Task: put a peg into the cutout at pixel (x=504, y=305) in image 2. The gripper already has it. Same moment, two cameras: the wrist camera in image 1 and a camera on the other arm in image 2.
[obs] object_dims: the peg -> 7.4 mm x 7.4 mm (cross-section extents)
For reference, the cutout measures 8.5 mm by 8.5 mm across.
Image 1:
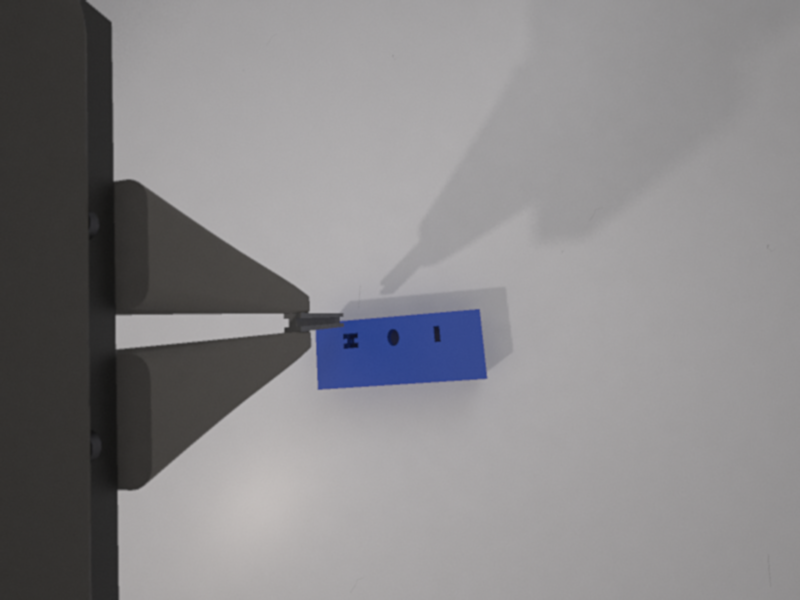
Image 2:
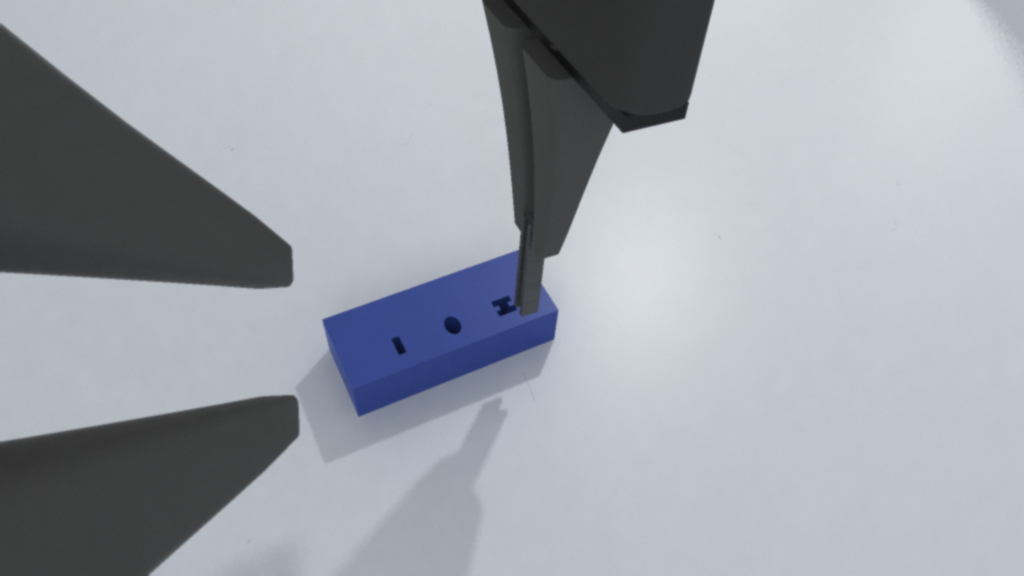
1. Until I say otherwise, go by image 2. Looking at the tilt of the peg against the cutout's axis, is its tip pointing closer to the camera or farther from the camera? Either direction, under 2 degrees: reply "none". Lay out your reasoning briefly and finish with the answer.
If it were straight, the peg would be seen about 36° from end-on
It's seen about 43° from end-on
Its tail end leans 43 - 36 = 7° farther from the camera, so its tip points closer to the camera
Answer: Closer
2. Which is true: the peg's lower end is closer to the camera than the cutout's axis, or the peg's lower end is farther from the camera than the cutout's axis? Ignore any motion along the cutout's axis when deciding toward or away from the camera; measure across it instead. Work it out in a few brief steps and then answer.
Image 2: tip at (525, 308), cutout at (504, 305)
Image 1: tip at (337, 320), cutout at (350, 340)
Let g be the gap along the axis, d the offset away from image 2's camera, and s the offset to the right in image 2
s ≈ 9.1 mm
In image 2 it looks -0.5 mm out along the axis: 0.59 g + 0.8 d - 0.02 s = -0.5
In image 1 it looks -10.4 mm across the axis (down is positive): 0.93 d - 0.38 s = -10.4
Solving: g = 9.6 mm, d = -7.5 mm
Answer: Closer
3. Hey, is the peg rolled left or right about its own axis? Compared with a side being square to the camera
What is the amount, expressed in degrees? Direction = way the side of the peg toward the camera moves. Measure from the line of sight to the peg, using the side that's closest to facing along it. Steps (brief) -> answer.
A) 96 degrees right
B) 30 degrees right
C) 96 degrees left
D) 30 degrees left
Across its tip, its midline runs from (517, 310) to (534, 305)
Square to the camera, that would run from (516, 307) to (534, 309)
So it's rolled about 30° right
Answer: B
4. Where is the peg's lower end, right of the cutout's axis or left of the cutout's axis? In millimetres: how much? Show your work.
Tip at (525, 308), cutout at (504, 305)
Gap along the axis ≈ 9.6 mm
Pushed straight in, it lands at (524, 321)
Its miss has a component of 21.6 px right
Scale that way ≈ 2.37 px/mm
Offset = 21.6 / 2.37 = 9.1 mm
Answer: Right, 9.1 mm
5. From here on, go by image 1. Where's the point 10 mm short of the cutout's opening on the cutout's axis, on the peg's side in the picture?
(345, 340)
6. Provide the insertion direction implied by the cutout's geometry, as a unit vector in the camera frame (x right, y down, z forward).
[0.12, 0.13, 0.98]
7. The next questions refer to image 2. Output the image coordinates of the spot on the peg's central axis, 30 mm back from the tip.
(531, 255)
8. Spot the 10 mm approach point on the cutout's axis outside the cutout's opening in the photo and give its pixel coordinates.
(504, 291)
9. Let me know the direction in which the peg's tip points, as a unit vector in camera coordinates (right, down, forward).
[-0.06, 0.69, 0.72]
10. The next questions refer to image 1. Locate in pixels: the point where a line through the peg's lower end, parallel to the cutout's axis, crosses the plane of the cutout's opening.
(342, 321)
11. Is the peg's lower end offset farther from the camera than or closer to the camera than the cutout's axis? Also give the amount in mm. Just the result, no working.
Farther, 6.6 mm
